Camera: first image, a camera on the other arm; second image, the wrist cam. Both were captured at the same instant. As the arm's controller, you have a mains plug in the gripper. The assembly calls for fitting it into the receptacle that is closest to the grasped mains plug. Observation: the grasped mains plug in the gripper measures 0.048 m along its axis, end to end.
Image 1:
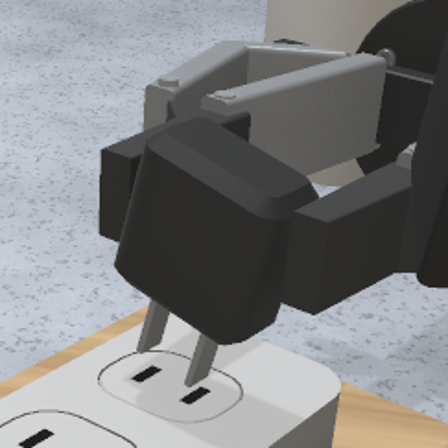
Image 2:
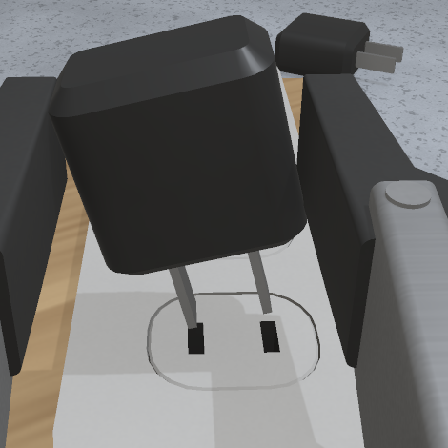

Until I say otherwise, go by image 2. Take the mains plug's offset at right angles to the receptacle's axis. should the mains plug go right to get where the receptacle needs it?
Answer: yes
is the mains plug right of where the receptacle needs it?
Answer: no
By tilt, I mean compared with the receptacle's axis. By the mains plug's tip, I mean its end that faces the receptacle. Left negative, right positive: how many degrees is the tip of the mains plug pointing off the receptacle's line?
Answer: 13°
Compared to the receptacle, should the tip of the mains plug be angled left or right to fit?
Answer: Left.
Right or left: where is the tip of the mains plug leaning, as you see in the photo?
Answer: right
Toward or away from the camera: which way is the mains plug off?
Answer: Away from the camera
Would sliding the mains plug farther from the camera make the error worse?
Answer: Yes
